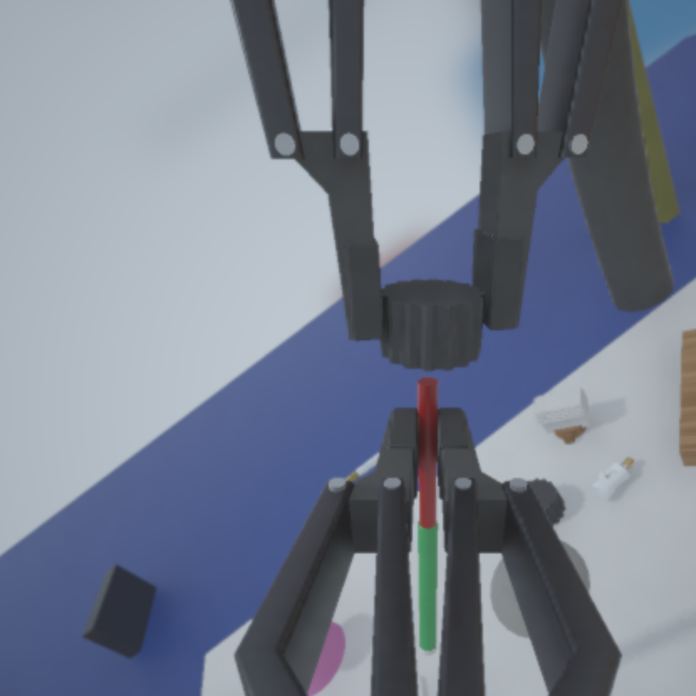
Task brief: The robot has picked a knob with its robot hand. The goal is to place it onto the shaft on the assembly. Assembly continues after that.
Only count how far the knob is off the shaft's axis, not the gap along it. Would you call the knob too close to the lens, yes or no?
Yes
